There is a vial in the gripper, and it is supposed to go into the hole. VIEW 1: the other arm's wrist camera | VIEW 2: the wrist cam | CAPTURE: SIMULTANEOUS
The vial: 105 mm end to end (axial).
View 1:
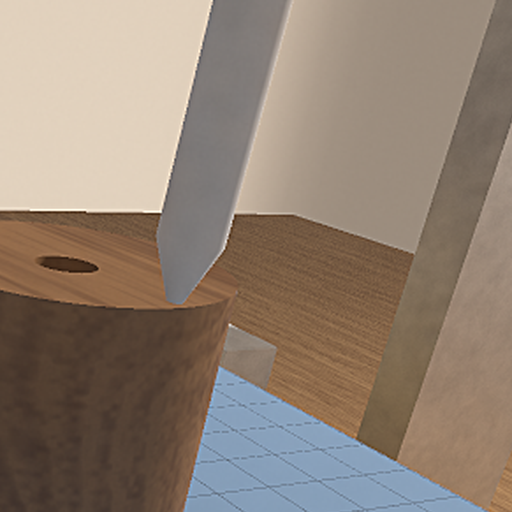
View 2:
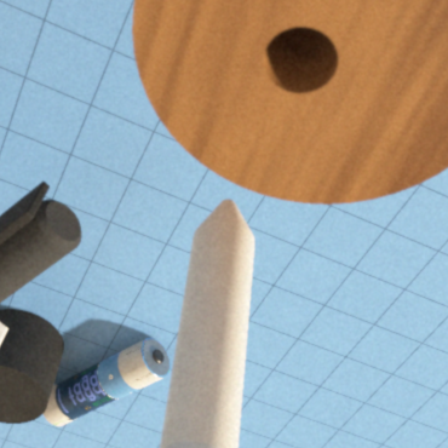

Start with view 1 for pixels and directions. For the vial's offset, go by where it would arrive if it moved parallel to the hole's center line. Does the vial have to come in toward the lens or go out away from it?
out
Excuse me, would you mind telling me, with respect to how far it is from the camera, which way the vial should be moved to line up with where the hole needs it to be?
Farther from the camera
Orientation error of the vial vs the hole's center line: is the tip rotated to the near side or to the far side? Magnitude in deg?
1° to the far side
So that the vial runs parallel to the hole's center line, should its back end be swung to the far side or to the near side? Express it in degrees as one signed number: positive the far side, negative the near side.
+1
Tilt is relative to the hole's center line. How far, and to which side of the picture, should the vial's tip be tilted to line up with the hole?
2° to the right
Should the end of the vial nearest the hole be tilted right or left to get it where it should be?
right
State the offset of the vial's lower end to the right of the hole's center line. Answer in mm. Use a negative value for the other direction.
+19
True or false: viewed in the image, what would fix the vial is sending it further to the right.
False
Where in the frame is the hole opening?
(66, 264)
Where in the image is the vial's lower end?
(174, 301)
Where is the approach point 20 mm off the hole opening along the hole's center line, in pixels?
(85, 147)
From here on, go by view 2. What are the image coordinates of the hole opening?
(300, 61)
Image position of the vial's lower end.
(228, 204)
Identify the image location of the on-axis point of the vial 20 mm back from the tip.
(218, 287)
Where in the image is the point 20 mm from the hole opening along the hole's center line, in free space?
(298, 134)
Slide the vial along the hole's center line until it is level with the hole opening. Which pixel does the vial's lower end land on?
(229, 196)
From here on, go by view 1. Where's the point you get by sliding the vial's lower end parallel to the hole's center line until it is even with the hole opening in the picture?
(171, 314)
